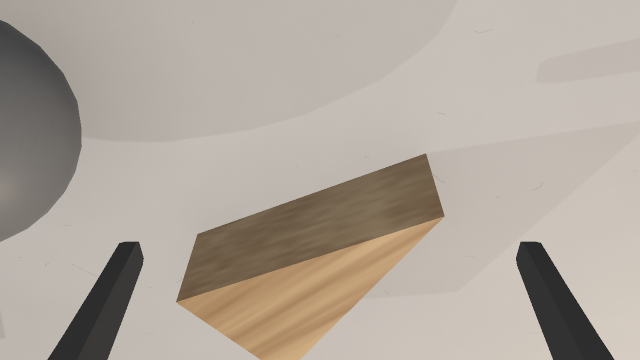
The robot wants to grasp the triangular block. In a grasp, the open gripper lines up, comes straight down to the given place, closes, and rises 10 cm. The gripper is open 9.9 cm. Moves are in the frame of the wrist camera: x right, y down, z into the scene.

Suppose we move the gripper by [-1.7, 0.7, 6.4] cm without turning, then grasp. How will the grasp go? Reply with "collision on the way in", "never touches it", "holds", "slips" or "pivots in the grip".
holds

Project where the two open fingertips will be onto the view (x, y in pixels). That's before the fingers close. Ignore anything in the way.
[156, 244] and [410, 244]

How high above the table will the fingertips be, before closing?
1.0 cm

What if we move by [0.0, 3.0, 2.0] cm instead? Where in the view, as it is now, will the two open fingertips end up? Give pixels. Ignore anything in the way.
[164, 339] and [492, 340]

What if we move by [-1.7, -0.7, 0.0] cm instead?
[75, 223] and [451, 223]
